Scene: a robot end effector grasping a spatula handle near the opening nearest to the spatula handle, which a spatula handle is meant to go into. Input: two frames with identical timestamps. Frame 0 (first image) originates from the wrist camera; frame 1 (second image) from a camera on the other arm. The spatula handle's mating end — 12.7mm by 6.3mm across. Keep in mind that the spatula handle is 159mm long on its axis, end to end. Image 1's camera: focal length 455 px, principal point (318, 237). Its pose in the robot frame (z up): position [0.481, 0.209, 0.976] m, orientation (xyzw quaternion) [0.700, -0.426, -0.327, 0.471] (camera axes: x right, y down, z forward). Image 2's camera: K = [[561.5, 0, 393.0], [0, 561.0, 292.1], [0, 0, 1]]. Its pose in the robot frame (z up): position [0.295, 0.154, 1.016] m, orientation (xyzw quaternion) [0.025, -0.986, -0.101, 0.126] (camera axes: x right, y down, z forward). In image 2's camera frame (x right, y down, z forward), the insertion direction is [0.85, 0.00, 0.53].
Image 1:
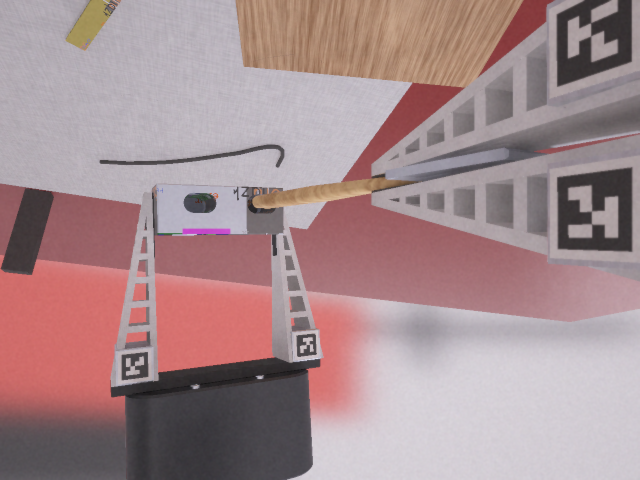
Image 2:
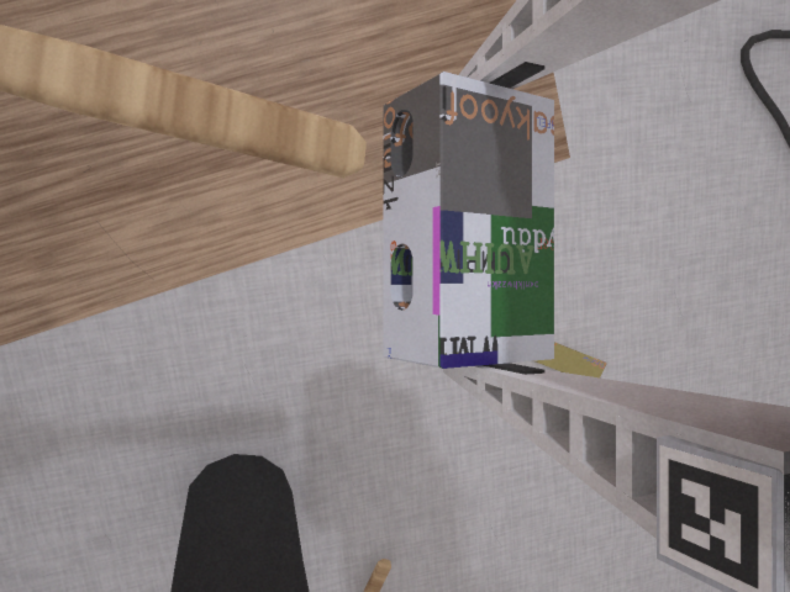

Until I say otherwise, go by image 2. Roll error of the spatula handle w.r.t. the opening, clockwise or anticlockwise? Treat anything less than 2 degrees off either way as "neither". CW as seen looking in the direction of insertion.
neither

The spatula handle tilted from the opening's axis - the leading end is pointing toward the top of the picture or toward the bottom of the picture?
Down

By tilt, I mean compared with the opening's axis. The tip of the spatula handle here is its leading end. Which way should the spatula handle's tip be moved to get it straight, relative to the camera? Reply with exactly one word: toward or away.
away

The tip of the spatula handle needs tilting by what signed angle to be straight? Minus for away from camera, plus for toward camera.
-2°

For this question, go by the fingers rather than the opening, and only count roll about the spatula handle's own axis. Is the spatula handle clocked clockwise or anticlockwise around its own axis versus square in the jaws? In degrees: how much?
0 degrees

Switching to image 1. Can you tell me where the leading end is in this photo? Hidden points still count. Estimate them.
(260, 202)

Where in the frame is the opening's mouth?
(262, 204)

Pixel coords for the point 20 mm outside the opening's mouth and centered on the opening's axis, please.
(274, 201)

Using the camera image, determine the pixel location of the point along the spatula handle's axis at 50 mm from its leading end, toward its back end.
(308, 195)

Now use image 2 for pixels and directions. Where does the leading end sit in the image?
(361, 155)

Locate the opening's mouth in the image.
(401, 143)

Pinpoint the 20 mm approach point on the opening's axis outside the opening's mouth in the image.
(329, 131)

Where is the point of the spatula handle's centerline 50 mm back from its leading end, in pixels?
(136, 94)

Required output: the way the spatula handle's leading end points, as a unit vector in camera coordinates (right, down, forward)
[0.85, 0.11, 0.52]

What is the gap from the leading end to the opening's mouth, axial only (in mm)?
11 mm

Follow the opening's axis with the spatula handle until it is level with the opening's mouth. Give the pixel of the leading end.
(401, 161)

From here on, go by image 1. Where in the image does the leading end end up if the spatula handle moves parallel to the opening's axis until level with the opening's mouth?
(254, 203)
